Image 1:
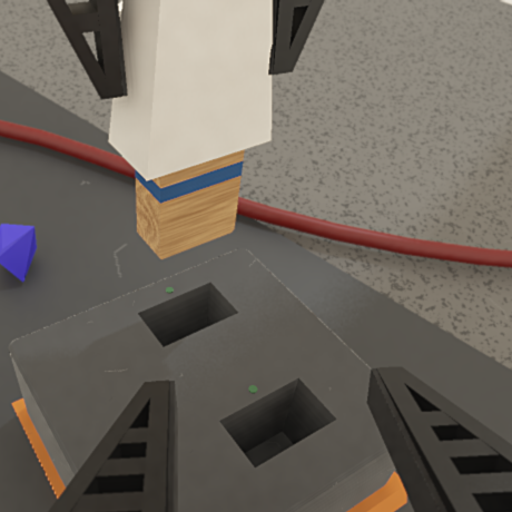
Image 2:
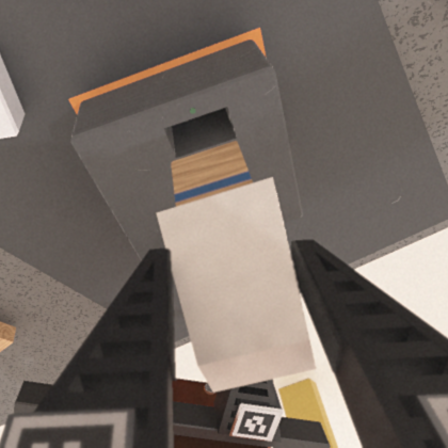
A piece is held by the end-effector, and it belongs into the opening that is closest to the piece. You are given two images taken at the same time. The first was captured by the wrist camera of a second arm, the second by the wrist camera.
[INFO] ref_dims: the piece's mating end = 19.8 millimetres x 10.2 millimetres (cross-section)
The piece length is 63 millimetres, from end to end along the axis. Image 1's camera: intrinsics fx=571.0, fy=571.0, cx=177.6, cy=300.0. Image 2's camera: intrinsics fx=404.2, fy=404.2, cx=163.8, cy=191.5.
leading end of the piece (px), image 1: [185, 233]
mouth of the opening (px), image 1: [188, 312]
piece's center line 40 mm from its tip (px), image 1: [194, 60]
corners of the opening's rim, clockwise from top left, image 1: [137, 313], [210, 282], [238, 312], [163, 347]
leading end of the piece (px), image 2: [208, 164]
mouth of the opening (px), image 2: [200, 133]
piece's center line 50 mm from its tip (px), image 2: [242, 305]
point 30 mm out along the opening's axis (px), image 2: [213, 185]
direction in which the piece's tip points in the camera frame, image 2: [-0.05, -0.61, 0.79]
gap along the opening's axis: 23.8 mm
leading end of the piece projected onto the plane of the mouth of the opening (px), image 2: [198, 125]
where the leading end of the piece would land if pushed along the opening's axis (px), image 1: [182, 304]

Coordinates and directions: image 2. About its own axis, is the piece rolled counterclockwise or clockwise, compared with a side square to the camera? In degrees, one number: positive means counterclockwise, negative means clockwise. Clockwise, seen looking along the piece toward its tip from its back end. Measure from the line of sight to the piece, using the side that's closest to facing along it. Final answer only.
4.6

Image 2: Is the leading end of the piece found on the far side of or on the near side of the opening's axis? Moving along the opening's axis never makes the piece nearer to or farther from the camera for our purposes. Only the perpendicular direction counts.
near side

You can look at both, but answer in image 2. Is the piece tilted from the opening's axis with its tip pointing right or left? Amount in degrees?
left, 0.2 deg

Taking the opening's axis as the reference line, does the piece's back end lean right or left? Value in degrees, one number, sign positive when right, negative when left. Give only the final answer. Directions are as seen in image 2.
0.2

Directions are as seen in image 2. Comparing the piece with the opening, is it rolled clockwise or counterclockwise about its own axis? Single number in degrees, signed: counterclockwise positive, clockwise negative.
0.0

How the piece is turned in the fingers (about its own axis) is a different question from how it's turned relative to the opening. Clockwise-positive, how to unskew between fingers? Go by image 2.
+15.7°

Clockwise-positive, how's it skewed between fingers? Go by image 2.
-15.7°

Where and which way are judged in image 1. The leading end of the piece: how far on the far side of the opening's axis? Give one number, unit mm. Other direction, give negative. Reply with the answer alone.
2.8

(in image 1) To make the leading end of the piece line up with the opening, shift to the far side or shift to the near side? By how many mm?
near side, 2.8 mm
